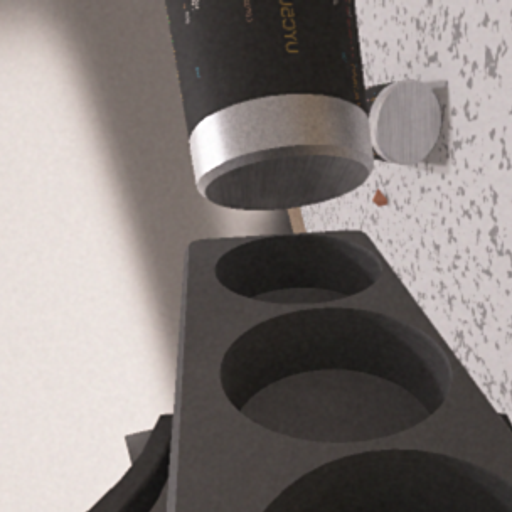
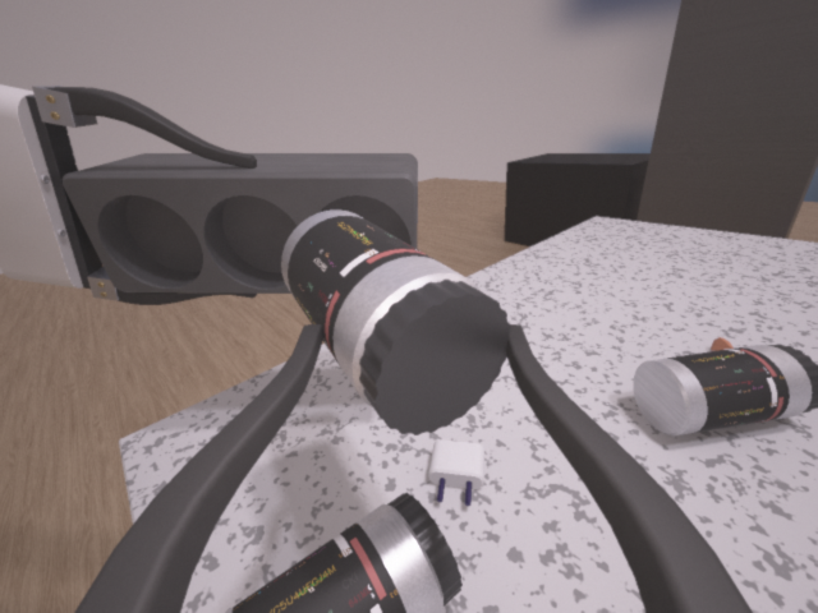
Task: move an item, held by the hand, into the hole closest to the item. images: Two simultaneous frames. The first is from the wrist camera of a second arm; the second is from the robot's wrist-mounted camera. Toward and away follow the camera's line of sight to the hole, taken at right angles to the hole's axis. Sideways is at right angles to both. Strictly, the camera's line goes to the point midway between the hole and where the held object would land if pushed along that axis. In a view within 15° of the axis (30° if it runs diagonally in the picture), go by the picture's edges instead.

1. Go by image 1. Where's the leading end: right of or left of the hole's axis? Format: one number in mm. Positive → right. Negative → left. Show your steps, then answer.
Leading end at (287, 187), hole at (299, 264)
Gap along the axis ≈ 31.9 mm
Pushed straight in, it lands at (292, 277)
Its miss has a component of 7.6 px left
Scale that way ≈ 2.6 px/mm
Offset = 7.6 / 2.6 = 2.9 mm
=> -2.9
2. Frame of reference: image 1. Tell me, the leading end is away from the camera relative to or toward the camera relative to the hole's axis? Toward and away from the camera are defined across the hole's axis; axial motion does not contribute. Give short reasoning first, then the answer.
Image 1: leading end at (287, 187), hole at (299, 264)
Image 2: leading end at (333, 261), hole at (360, 246)
Let g be the gap along the axis, d the offset away from image 1's camera, and s the offset to the right in image 1
s ≈ -2.9 mm
In image 1 it looks 24.9 mm out along the axis: 0.92 g + 0.4 d = 24.9
In image 2 it looks -11.5 mm across the axis (right is positive): 0.97 d + 0.25 s = -11.5
Solving: g = 31.9 mm, d = -11.1 mm
=> toward
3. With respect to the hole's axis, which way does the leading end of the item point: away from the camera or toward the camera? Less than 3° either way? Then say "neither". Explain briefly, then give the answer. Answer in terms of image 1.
If it were straight, the item would be seen about 75° from end-on
It's seen about 106° from end-on
Its tail end leans 106 - 75 = 31° away from the camera, so its leading end points toward the camera
=> toward
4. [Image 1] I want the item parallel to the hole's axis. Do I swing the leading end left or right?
left
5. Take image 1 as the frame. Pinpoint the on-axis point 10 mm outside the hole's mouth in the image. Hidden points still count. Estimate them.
(298, 239)
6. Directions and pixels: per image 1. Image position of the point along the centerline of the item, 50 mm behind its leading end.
(263, 22)
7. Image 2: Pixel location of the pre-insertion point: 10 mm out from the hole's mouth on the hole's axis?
(358, 252)
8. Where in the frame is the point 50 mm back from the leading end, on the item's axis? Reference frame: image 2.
(371, 296)
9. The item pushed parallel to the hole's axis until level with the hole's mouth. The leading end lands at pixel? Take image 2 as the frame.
(343, 240)
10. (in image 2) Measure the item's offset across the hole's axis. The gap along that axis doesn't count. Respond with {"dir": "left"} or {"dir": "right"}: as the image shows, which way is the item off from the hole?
{"dir": "left"}
